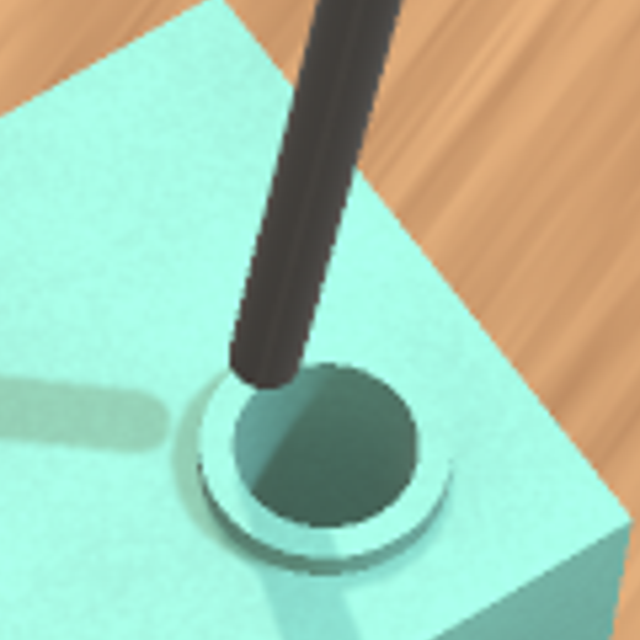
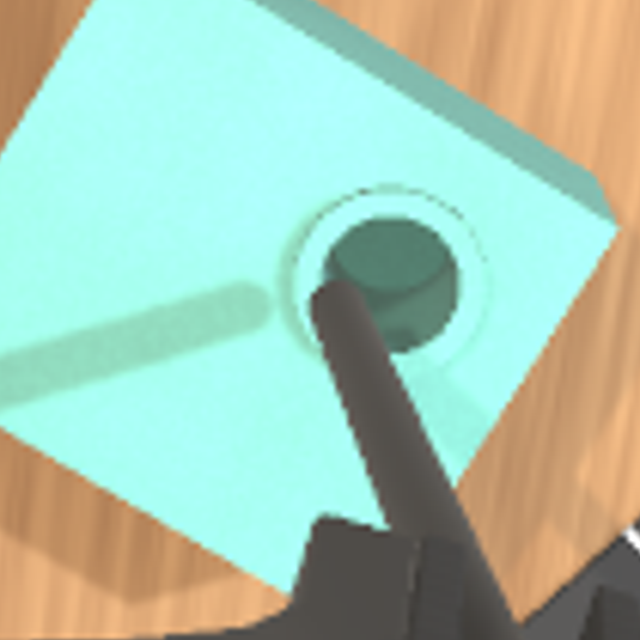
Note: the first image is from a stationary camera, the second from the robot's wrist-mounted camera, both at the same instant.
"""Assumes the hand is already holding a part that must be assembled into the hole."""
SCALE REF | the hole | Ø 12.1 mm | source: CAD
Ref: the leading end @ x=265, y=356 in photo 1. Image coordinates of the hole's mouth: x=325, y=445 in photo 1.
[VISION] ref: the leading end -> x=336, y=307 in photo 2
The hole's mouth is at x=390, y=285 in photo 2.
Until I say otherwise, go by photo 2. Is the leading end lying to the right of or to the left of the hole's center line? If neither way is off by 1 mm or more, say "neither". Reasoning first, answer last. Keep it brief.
Leading end at x=336, y=307, hole at x=390, y=285
Gap along the axis ≈ 8.8 mm
Pushed straight in, it lands at x=338, y=288
Its miss has a component of 52.3 px to the left
Scale that way ≈ 11.73 px/mm
Offset = 52.3 / 11.73 = 4.5 mm
Answer: left
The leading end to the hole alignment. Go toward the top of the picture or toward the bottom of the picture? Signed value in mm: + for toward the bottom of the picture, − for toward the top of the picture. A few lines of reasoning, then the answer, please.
Leading end at x=336, y=307, hole at x=390, y=285
Gap along the axis ≈ 8.8 mm
Pushed straight in, it lands at x=338, y=288
Its miss has a component of 2.3 px toward the bottom of the picture
Scale that way ≈ 11.51 px/mm
Offset = 2.3 / 11.51 = 0.2 mm
Answer: -0.2
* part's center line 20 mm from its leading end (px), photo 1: x=304, y=209
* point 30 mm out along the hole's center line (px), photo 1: x=343, y=209
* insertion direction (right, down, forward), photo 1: [0.07, 0.40, 0.91]
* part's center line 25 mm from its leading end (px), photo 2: x=363, y=372
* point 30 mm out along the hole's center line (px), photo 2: x=389, y=357
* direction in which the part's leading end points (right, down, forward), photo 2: [-0.17, -0.21, 0.96]
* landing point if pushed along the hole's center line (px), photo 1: x=261, y=423
